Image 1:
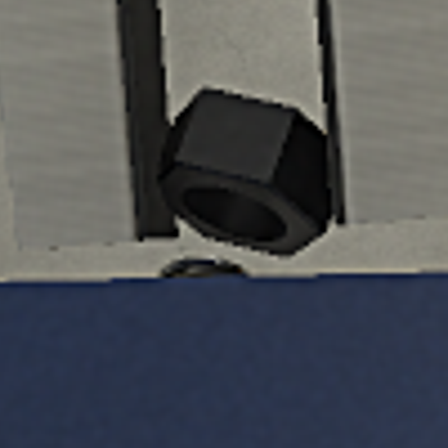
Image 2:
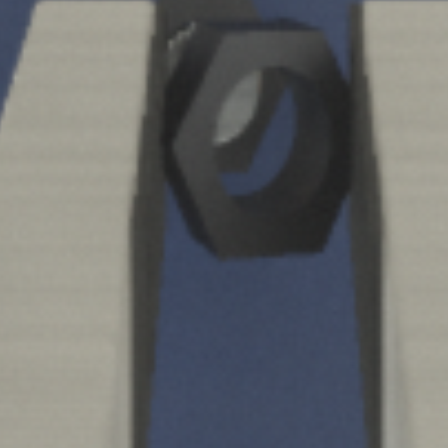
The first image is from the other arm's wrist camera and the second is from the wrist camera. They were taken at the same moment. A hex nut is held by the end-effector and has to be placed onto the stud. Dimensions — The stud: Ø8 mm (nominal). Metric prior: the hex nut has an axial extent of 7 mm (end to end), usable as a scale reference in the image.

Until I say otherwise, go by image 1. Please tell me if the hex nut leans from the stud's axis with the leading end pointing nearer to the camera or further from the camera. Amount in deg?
10° further
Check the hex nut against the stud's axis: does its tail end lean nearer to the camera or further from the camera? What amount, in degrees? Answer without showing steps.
10° nearer
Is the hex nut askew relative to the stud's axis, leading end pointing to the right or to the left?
left
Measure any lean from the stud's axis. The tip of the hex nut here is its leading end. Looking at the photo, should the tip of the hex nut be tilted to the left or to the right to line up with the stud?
To the right.
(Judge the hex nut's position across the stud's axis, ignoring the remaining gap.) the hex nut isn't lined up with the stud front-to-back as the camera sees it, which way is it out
forward, toward the camera
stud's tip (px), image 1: (206, 281)
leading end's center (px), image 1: (234, 214)
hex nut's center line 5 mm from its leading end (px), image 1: (254, 158)
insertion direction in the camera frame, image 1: [-0.03, 0.86, -0.51]
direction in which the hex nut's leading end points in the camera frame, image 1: [-0.30, 0.89, -0.35]
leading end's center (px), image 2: (240, 122)
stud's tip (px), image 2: (209, 82)
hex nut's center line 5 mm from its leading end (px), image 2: (264, 135)
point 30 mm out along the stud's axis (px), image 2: (227, 92)
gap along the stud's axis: 5 mm
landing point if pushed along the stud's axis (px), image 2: (237, 120)
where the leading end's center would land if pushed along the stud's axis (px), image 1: (230, 265)
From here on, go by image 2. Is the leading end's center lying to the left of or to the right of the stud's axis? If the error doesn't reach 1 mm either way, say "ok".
right
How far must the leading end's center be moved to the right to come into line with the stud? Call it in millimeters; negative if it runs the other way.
-2
